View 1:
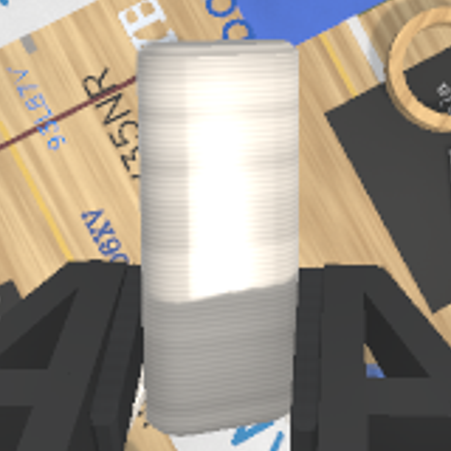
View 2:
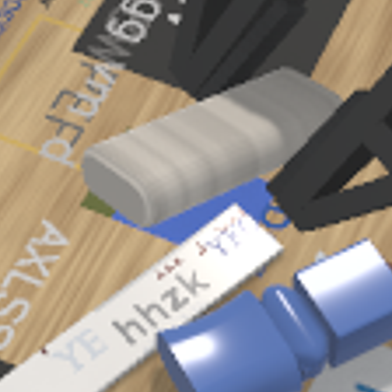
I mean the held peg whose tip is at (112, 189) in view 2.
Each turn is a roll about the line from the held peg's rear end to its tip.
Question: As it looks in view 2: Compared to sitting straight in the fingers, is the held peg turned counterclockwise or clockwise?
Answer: Counterclockwise

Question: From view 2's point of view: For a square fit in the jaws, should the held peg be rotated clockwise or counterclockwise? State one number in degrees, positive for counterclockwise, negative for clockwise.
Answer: -23.3

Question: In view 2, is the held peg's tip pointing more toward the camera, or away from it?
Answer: Toward

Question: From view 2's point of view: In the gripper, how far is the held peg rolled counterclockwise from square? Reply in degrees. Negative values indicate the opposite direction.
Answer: +23.3
